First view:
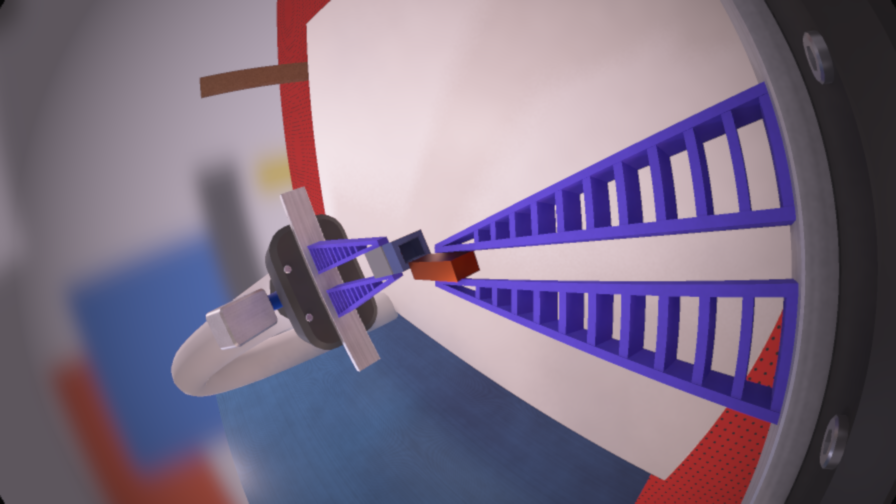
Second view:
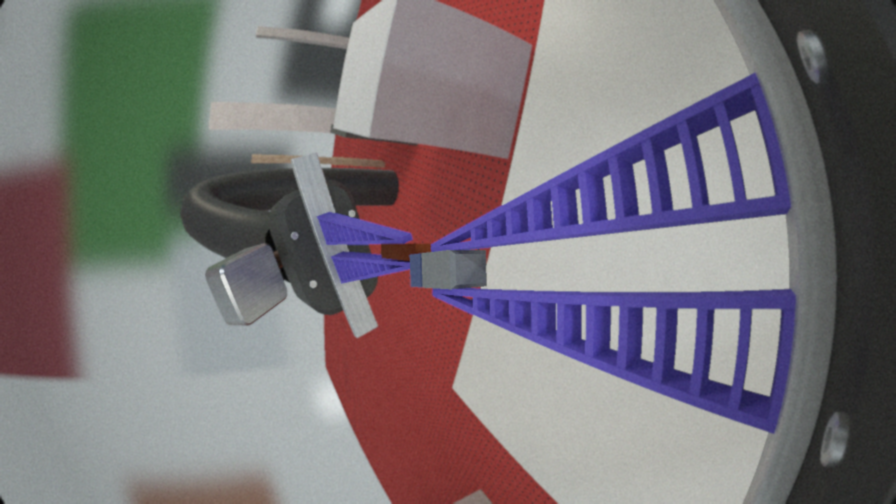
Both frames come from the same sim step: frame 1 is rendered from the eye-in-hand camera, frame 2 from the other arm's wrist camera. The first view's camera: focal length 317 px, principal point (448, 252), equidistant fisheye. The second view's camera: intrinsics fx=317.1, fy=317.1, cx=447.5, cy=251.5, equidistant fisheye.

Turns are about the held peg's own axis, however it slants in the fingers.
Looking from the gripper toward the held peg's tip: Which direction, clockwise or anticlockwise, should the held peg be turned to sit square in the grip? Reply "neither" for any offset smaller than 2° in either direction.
Clockwise
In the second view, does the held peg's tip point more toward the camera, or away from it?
Toward
